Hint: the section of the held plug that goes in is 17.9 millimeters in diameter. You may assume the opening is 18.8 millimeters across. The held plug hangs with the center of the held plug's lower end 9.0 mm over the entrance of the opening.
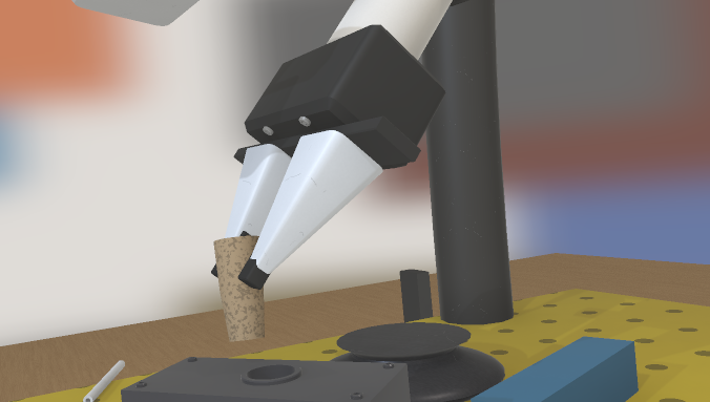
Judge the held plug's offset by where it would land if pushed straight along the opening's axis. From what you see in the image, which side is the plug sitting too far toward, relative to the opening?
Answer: The left
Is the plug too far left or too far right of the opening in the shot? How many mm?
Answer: Left, 8.0 mm
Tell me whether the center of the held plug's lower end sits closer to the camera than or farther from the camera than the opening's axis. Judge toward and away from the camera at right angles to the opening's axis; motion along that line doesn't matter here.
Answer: farther
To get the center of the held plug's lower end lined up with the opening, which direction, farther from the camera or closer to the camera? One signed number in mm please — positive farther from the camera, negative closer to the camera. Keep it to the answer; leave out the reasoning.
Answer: -19.5
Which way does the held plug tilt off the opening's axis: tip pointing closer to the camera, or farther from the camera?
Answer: closer
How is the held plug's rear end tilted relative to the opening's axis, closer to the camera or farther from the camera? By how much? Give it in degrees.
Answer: 10° farther
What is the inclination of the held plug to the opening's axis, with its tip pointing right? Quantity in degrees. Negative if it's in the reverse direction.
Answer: +1
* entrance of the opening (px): (271, 372)
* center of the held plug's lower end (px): (247, 339)
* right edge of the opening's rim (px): (295, 369)
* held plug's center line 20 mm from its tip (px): (241, 289)
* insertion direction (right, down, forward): [0.09, 1.00, 0.02]
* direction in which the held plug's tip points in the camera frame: [0.12, 0.98, -0.16]
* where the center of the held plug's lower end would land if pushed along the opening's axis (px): (249, 361)
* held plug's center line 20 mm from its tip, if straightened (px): (242, 290)
